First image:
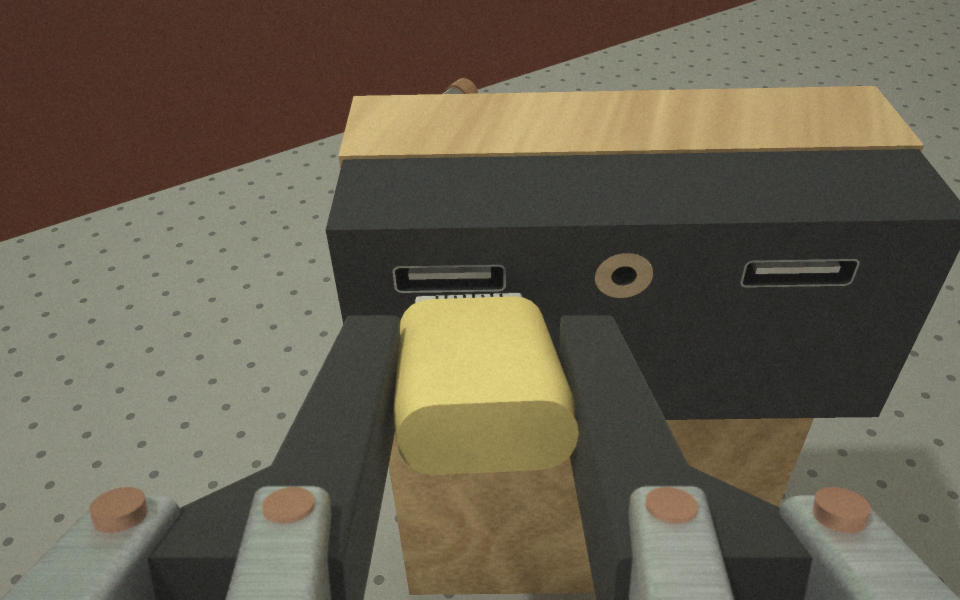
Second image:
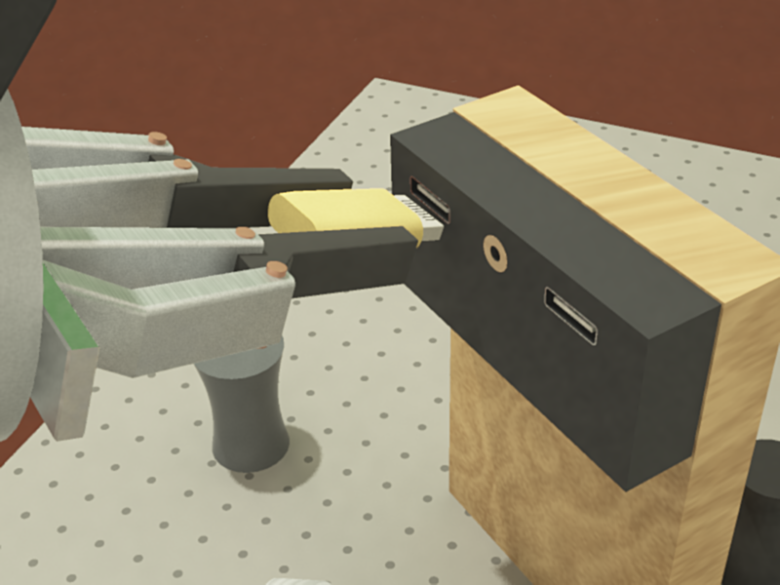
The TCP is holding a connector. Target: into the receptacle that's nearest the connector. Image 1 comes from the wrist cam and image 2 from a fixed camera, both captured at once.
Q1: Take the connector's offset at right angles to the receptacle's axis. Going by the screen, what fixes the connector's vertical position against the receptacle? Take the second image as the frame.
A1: Bring it higher

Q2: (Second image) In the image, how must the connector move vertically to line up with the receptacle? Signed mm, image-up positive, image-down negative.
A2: +4 mm

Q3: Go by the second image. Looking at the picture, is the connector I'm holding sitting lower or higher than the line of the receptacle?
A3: lower

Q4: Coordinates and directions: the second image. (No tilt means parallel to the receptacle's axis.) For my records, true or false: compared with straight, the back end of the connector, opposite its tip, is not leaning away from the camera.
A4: True

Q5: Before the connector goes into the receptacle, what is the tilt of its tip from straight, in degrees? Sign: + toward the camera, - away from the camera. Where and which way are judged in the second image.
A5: -17°

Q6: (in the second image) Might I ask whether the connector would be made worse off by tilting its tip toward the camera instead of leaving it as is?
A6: No

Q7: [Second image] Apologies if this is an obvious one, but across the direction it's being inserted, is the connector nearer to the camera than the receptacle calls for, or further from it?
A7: nearer

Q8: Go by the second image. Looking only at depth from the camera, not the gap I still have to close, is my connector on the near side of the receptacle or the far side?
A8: It's on the near side.

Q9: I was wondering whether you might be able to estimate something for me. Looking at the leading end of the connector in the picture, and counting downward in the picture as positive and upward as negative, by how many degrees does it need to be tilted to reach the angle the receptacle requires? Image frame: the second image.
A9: -13°

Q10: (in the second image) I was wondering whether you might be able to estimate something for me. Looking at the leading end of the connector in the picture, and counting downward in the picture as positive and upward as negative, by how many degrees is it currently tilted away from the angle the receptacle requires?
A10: +13°

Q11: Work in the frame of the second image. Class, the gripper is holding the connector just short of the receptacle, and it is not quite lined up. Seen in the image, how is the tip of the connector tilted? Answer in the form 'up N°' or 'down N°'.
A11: down 13°
